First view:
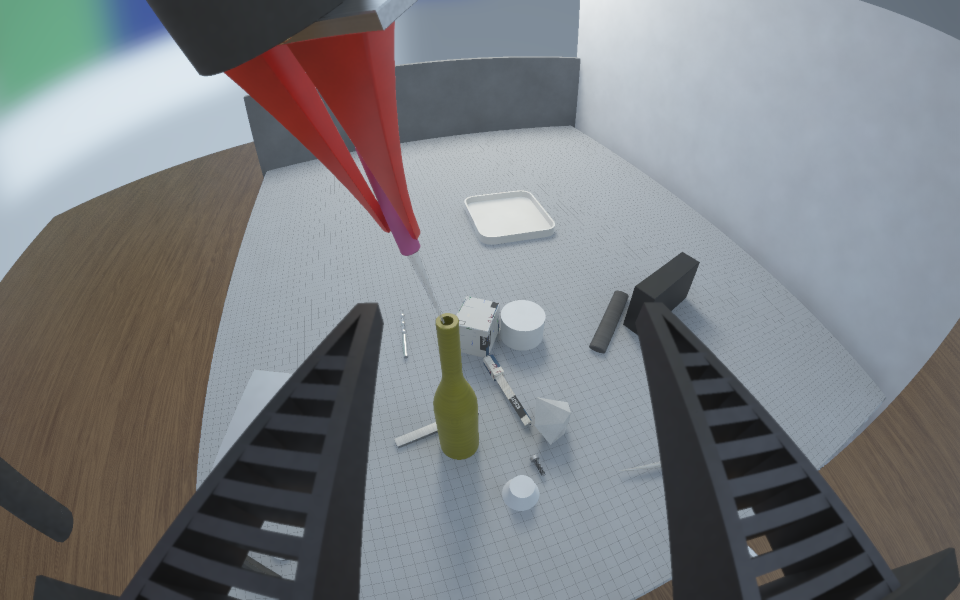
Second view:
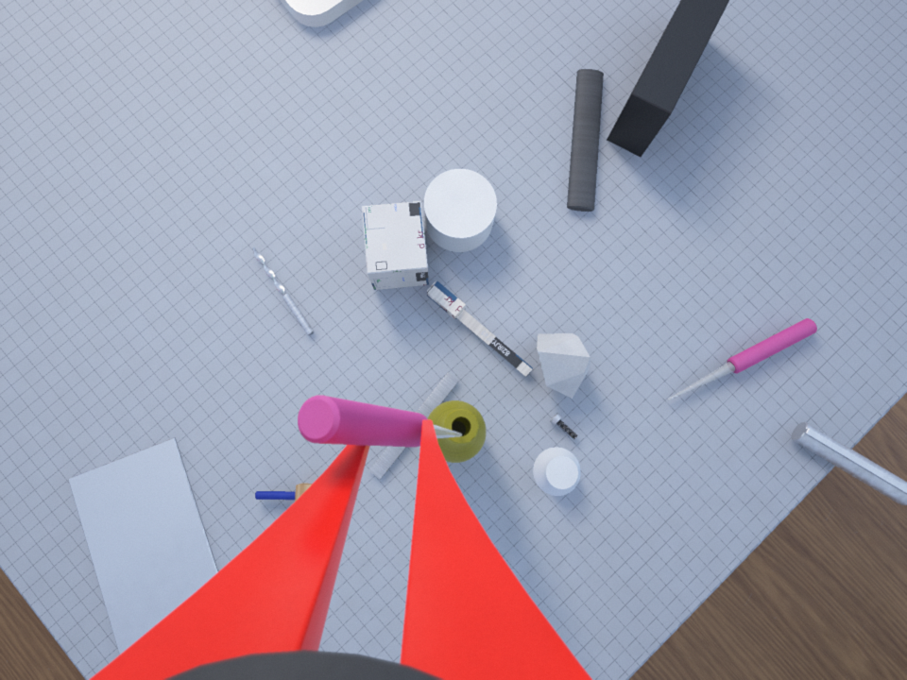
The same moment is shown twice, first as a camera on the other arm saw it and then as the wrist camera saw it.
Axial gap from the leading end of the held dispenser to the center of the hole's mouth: 0.0012 m
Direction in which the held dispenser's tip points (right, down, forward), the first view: [0.30, 0.80, 0.52]
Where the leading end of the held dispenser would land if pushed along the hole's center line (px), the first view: [443, 324]
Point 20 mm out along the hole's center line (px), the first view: [444, 293]
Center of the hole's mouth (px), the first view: [447, 320]
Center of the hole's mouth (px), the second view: [461, 426]
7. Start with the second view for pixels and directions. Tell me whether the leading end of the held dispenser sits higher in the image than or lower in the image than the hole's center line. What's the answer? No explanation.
Lower
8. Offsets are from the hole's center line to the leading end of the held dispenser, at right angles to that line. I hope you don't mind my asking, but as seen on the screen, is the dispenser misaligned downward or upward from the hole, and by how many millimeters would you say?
Downward, 3.2 mm
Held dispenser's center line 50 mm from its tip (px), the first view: [408, 244]
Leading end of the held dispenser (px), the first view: [443, 322]
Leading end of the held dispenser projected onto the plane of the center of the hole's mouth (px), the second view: [460, 434]
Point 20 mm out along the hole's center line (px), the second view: [463, 424]
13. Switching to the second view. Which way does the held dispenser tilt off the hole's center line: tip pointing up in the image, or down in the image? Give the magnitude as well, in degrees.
Down, 1 degree
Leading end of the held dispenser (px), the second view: [460, 434]
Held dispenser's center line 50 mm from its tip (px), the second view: [410, 429]
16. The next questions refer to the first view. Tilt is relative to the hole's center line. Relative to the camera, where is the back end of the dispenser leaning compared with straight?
Away from the camera
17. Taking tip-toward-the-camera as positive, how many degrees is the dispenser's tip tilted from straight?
11 degrees
